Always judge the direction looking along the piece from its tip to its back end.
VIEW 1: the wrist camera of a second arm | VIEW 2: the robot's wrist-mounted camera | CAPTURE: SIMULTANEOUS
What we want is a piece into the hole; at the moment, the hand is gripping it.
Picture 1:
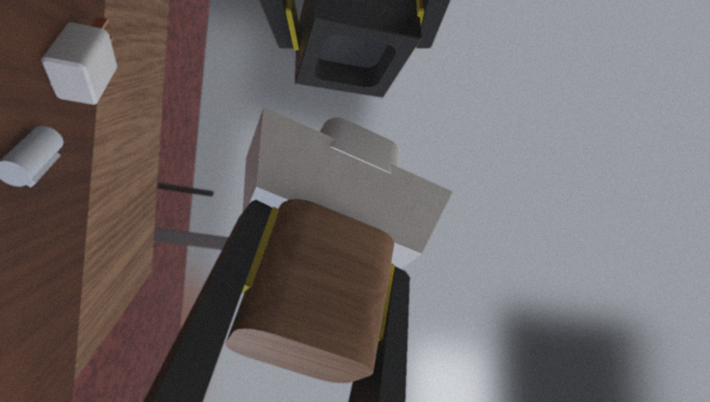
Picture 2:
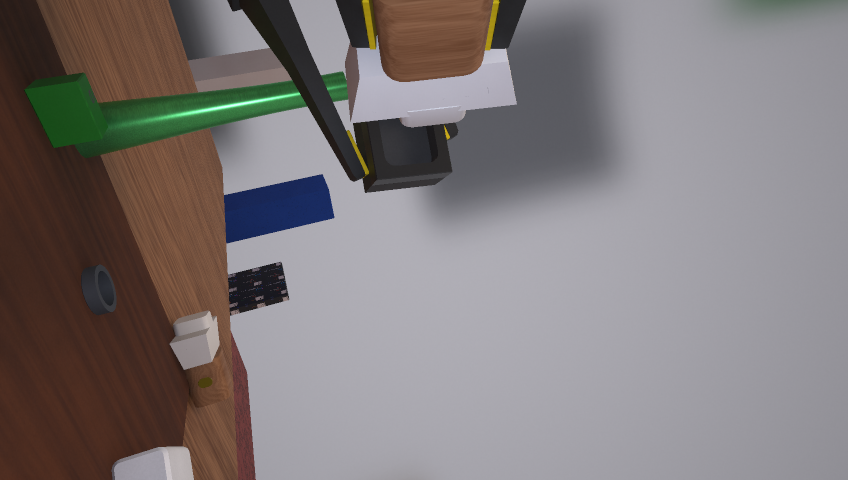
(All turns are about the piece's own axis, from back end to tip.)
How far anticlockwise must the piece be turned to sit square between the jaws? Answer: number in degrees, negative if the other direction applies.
+7.8
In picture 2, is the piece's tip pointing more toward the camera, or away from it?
Away
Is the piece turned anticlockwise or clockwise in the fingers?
Clockwise
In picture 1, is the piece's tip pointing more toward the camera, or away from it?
Away
